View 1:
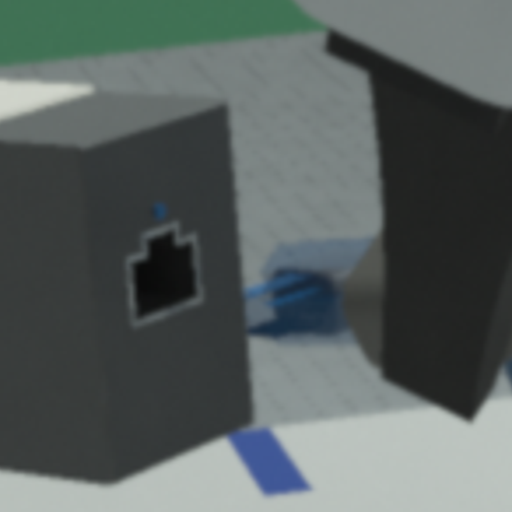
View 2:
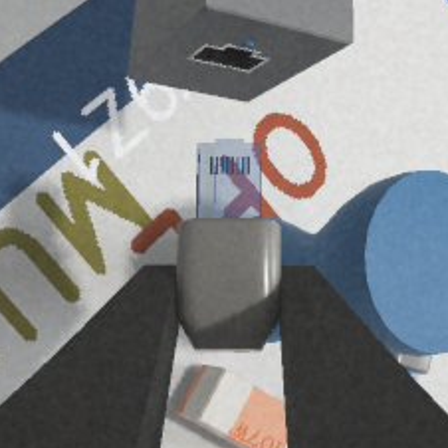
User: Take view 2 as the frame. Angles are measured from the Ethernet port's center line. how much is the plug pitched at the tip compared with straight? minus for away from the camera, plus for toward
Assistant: -5°

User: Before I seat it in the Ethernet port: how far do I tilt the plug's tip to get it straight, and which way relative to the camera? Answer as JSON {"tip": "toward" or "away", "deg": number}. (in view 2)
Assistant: {"tip": "toward", "deg": 5}

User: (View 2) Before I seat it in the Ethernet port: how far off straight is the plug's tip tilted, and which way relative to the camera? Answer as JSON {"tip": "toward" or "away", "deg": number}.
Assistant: {"tip": "away", "deg": 5}

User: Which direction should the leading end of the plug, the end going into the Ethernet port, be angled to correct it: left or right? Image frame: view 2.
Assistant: right

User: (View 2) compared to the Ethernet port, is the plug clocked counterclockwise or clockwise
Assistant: counterclockwise

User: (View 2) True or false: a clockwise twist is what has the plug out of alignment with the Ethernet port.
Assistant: False

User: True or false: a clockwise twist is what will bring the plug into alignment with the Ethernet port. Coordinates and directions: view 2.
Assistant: True

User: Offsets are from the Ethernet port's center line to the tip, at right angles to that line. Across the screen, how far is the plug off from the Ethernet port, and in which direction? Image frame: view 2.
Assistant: 1.3 mm to the right

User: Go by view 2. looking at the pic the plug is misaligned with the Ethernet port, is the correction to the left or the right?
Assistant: to the left

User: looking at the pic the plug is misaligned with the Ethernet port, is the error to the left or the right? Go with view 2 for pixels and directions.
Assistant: to the right

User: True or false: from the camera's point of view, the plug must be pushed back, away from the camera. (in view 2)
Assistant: False

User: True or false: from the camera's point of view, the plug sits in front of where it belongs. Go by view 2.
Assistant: False
